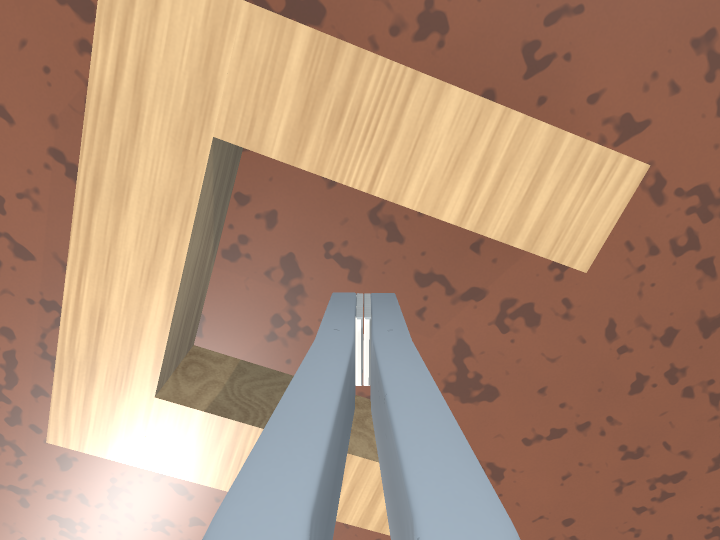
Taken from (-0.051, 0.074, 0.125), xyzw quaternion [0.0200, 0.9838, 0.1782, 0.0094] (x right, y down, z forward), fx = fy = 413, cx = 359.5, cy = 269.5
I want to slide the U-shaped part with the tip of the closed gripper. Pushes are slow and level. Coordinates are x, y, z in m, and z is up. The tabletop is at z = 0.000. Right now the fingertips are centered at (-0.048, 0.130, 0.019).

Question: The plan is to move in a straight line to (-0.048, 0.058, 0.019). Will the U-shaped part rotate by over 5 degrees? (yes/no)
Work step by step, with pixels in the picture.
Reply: The push goes from (363, 324) to (347, 44).
In the picture, it goes mostly up.
The center of mass is at (276, 288). Projected to the push's height, it's at (273, 294).
The push's line passes right of the center of mass.
Pushing up, right of the center of mass, turns it counterclockwise.
Answer: yes

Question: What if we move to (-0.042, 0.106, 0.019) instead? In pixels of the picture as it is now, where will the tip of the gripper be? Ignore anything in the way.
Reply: (337, 244)

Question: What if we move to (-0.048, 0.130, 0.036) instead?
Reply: (363, 357)

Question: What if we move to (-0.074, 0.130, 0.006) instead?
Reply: (443, 302)

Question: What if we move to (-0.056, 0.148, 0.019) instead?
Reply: (392, 376)
